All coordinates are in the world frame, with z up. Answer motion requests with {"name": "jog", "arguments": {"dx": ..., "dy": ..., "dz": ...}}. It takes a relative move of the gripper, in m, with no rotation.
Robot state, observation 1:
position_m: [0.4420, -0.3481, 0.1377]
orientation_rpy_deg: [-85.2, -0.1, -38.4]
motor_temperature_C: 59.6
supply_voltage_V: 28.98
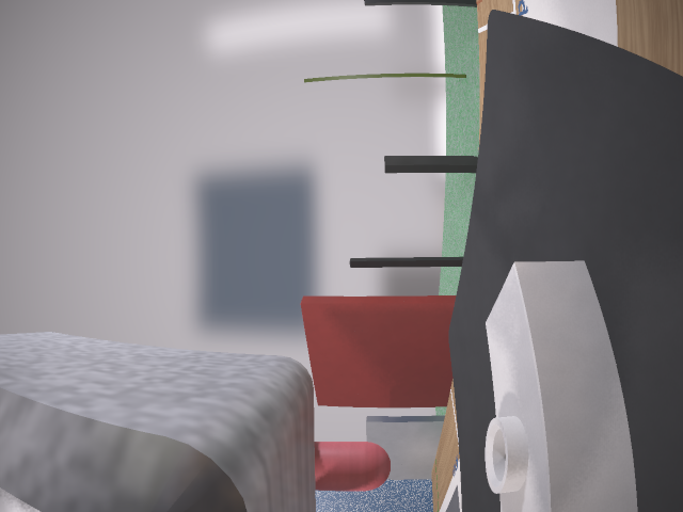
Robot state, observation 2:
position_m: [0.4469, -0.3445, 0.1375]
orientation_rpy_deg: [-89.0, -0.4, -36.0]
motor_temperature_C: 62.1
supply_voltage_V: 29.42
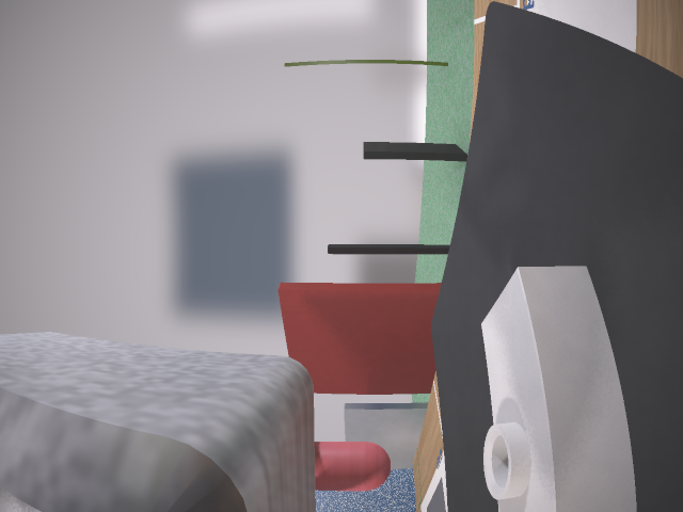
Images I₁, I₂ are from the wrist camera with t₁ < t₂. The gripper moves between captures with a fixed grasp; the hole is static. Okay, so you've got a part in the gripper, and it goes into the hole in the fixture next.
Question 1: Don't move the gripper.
{"name": "jog", "arguments": {"dx": 0.0000, "dy": 0.0000, "dz": 0.0000}}
